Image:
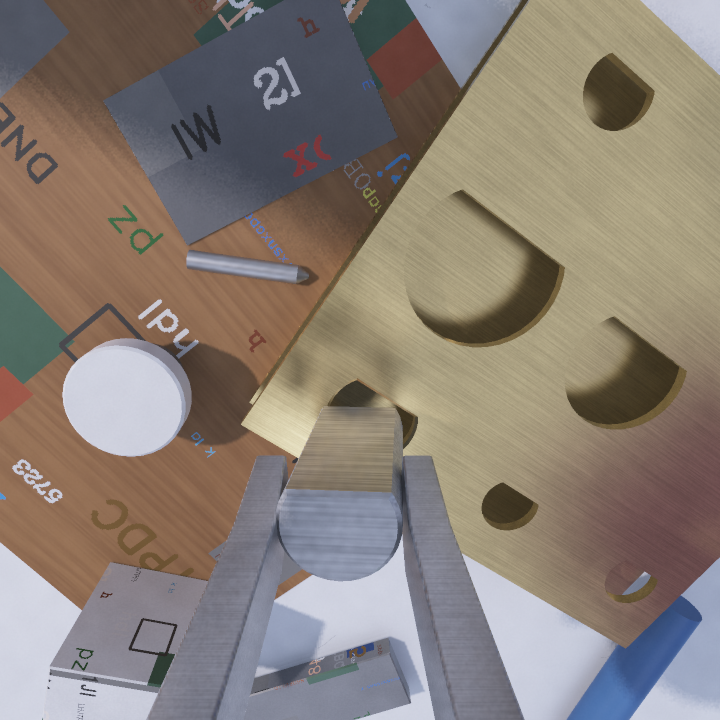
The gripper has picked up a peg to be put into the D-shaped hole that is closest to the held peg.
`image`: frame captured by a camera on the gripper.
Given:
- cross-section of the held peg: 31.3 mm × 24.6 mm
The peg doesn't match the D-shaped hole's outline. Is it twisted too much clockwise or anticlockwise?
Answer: anticlockwise
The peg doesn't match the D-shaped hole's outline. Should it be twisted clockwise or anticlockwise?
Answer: clockwise
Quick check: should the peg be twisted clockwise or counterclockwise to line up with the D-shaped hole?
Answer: clockwise
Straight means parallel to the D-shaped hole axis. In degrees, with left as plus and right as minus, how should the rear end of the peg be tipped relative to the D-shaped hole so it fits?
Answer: -6°
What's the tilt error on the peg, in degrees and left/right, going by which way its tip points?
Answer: 6° right
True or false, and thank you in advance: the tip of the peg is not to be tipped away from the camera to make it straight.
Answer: True
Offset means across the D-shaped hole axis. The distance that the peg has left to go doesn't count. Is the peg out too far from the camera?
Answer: Yes
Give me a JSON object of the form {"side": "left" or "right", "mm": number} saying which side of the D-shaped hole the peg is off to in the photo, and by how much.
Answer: {"side": "left", "mm": 4.8}
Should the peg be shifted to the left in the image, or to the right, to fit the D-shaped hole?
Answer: It should be shifted to the right.
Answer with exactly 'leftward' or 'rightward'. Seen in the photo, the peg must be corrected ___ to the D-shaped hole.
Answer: rightward
